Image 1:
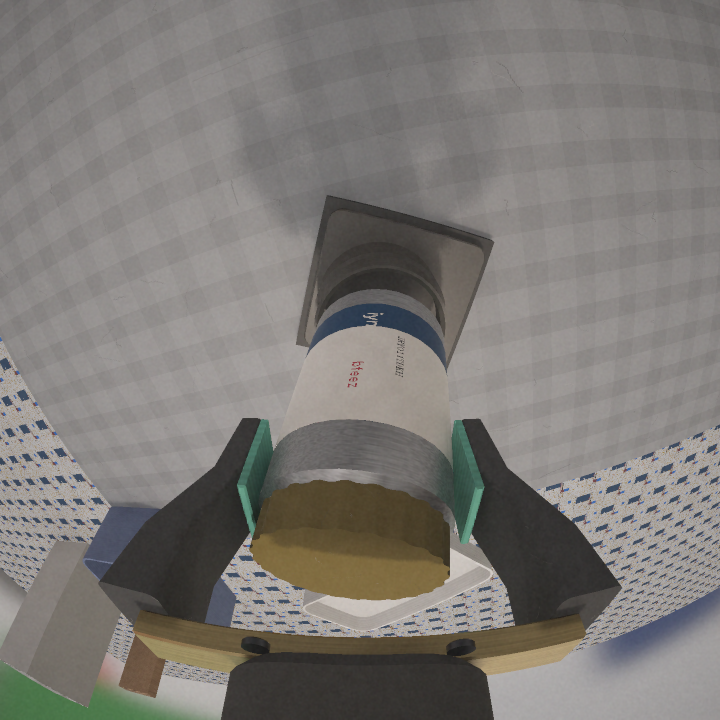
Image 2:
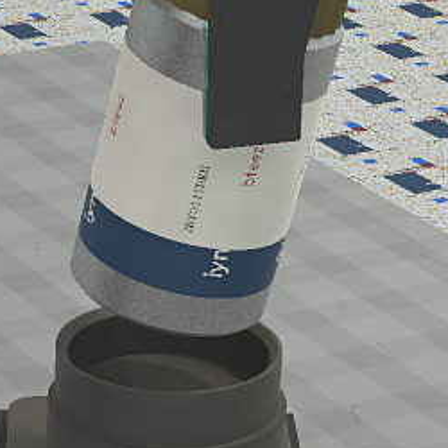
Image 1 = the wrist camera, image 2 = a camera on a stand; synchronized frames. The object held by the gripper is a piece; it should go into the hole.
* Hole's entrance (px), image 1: x=381, y=330
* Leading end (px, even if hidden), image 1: x=379, y=343
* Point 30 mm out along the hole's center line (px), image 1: x=384, y=363
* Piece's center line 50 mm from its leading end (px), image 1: x=367, y=436
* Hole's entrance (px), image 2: x=169, y=345
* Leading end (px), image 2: x=166, y=290
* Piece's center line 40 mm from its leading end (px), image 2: x=201, y=155
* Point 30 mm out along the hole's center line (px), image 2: x=173, y=242
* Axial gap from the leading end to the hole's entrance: 16.8 mm
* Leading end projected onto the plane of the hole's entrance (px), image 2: x=164, y=347
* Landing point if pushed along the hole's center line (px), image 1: x=378, y=326
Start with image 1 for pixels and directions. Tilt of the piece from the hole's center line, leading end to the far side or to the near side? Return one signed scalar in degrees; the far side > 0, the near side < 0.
-10
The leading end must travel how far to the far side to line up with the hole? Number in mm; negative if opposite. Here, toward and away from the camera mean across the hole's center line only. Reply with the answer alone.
2.0
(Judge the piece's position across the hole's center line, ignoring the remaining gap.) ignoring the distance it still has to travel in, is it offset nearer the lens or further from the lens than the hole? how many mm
nearer the lens, 2.0 mm
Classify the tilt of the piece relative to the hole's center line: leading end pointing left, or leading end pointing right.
Right
